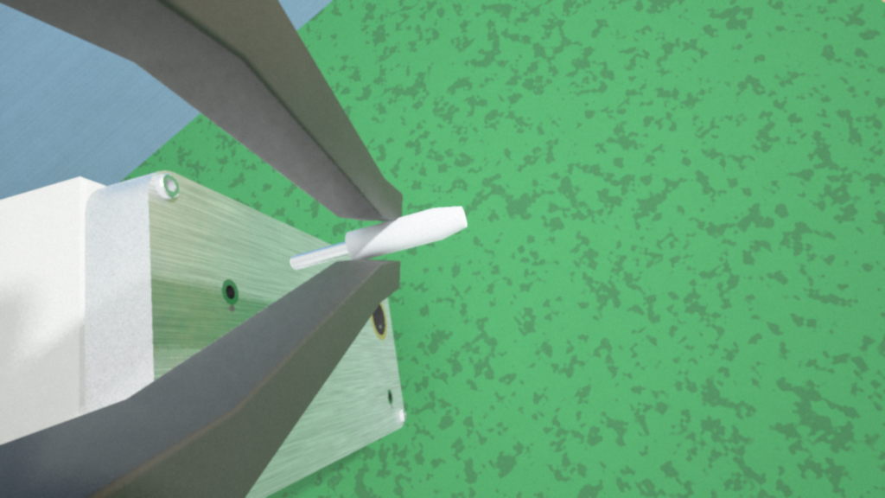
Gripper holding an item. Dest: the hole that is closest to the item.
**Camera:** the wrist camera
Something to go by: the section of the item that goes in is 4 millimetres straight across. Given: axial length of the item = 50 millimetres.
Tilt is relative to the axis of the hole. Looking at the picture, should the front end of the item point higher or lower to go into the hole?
higher

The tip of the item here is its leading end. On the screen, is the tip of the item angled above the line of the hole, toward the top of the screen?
No

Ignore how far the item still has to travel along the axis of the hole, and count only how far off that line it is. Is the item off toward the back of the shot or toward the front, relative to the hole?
Toward the front

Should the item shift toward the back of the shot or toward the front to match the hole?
Toward the back
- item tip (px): (292, 263)
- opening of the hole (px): (230, 292)
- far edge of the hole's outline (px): (234, 291)
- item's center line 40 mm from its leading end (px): (429, 226)
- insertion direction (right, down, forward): [-0.96, 0.21, 0.18]
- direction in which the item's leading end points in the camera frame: [-0.95, 0.25, 0.18]
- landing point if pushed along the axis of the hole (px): (216, 280)
